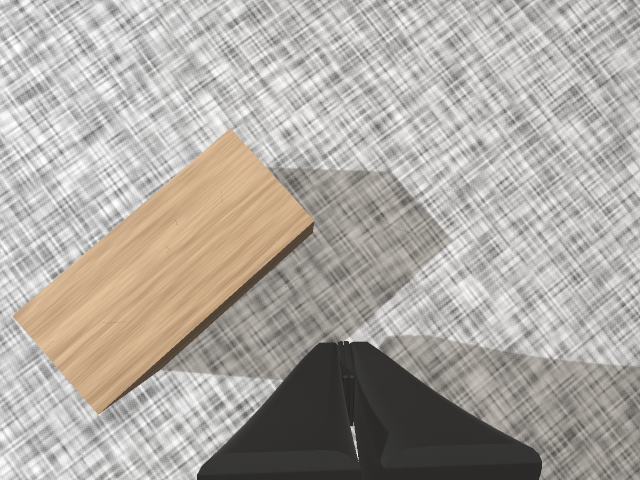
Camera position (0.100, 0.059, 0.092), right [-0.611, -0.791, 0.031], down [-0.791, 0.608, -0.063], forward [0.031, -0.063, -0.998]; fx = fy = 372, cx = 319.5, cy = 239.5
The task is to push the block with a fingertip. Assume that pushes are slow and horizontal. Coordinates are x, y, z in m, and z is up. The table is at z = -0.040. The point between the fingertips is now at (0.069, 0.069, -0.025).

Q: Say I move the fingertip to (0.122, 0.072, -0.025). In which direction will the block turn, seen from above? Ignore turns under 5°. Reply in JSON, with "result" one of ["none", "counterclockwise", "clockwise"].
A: {"result": "counterclockwise"}

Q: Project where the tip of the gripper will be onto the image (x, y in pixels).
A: (231, 232)

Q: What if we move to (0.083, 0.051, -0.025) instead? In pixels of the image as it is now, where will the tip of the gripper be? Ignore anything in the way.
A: (362, 290)
